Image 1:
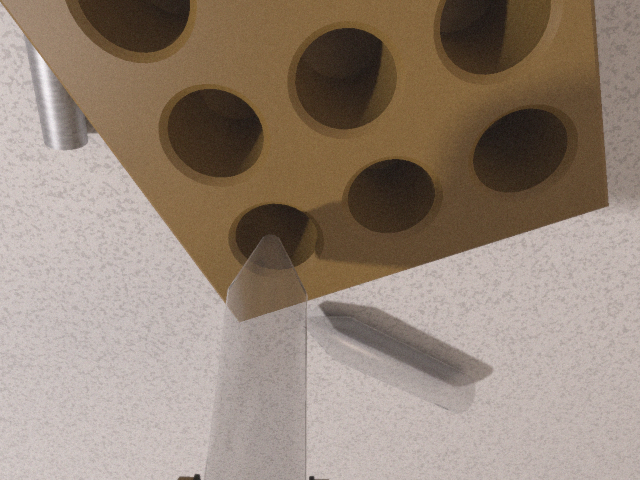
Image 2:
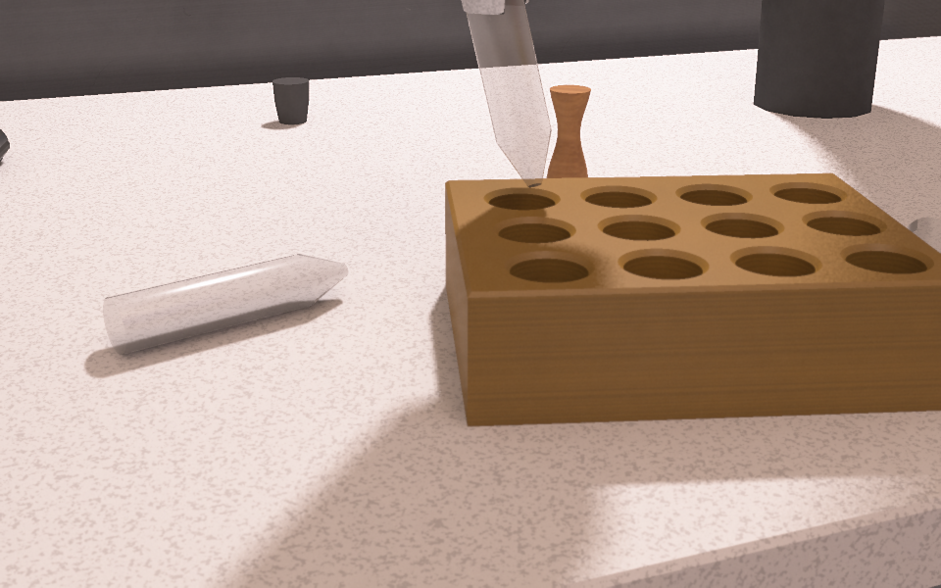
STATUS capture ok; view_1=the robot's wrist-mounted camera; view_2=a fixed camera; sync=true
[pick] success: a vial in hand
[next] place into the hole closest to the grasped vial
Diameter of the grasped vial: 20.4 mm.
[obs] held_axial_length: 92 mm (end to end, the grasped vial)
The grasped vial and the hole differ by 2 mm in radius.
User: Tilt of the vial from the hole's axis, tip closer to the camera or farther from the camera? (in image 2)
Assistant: closer
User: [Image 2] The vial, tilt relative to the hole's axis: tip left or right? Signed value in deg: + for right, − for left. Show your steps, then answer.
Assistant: Tip at [534, 185]
50 mm back along its center line: [504, 48]
If it were straight, that would be at [538, 46]
The difference has a component of 33.9 px left
At about 2.87 px/mm, that's 33.9 / 2.87 = 11.8 mm
Its tail end leans asin(11.8 / 50) = 14° that way, so its tip points right
Answer: 14
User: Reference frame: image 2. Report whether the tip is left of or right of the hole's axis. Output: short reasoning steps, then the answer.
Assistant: Tip at [534, 185], hole at [522, 198]
Gap along the axis ≈ 5.1 mm
Pushed straight in, it lands at [534, 198]
Its miss has a component of 12.5 px right
Scale that way ≈ 2.74 px/mm
Offset = 12.5 / 2.74 = 4.6 mm
Answer: right
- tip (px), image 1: [271, 240]
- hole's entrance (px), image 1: [276, 242]
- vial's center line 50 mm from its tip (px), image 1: [259, 420]
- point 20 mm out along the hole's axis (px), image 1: [271, 288]
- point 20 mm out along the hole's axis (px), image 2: [523, 144]
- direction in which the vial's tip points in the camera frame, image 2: [0.23, 0.93, 0.29]
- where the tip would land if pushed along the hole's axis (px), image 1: [272, 229]
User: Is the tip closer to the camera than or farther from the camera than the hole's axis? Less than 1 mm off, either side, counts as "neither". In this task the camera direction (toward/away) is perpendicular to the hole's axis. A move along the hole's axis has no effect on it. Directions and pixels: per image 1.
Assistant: closer
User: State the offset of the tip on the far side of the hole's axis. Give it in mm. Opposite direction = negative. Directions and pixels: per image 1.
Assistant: -4.3
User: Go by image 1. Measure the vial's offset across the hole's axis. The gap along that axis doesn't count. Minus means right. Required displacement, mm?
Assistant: -1.6 mm
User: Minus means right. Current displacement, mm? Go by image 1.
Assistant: 1.6 mm
